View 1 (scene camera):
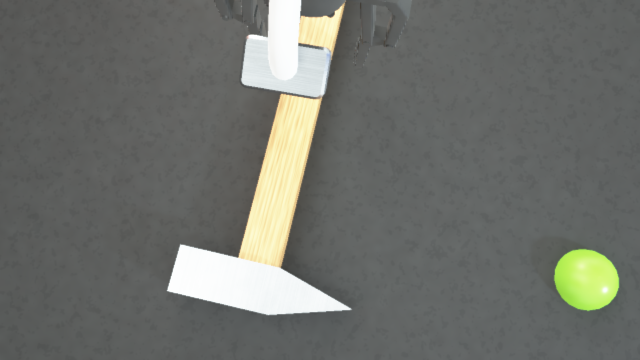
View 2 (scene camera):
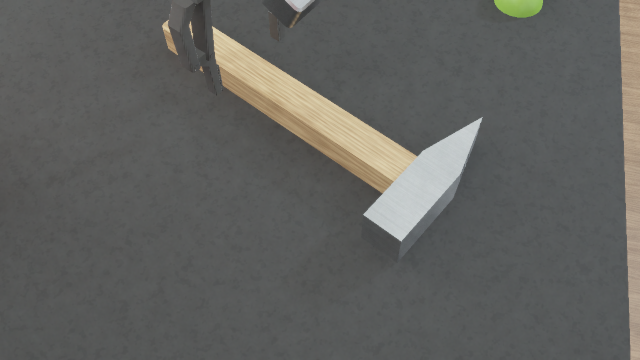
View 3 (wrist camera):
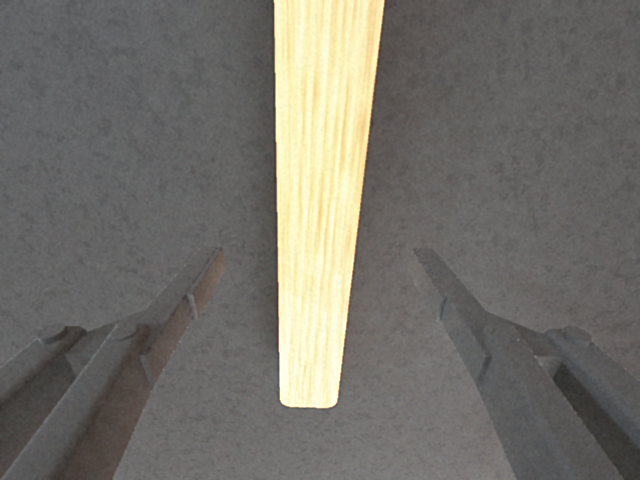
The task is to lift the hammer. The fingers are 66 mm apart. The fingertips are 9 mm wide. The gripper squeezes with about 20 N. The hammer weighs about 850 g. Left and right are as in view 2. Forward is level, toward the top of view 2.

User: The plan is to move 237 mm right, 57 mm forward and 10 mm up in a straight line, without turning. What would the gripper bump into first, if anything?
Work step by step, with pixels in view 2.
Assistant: Path of the gripper's tip: (247, 62) to (536, 2)
Height above the table: 29 mm to 39 mm
Nothing is in the way.
Answer: Nothing
